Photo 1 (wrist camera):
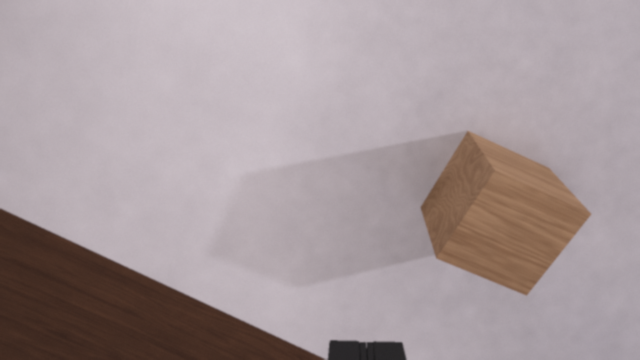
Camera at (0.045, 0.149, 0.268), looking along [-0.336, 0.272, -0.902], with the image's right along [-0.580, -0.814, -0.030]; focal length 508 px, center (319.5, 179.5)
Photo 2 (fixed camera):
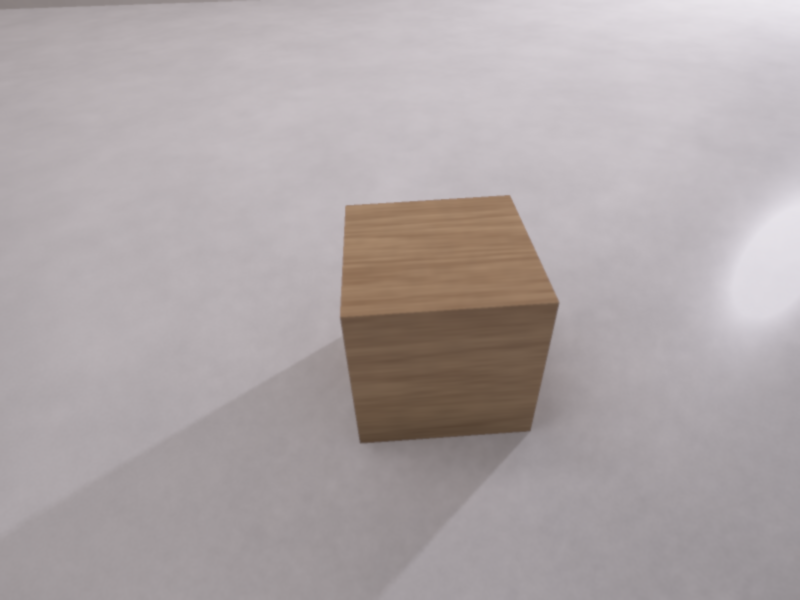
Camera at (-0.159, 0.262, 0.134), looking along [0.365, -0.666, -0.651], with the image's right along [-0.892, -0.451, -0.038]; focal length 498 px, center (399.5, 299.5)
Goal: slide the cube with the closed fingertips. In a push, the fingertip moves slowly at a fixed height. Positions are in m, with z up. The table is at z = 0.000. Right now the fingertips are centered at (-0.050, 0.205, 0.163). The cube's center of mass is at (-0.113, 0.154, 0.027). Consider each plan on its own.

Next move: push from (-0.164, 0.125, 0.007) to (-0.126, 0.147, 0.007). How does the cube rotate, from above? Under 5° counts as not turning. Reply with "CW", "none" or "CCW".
none

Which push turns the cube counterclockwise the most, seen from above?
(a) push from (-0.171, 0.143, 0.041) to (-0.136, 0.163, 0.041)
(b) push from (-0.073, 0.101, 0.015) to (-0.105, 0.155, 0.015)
(b)

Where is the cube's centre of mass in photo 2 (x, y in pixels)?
(436, 316)

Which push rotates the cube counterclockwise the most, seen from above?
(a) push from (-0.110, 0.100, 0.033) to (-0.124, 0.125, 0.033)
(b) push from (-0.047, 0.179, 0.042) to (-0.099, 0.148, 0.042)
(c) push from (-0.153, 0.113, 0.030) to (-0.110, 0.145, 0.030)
(c)
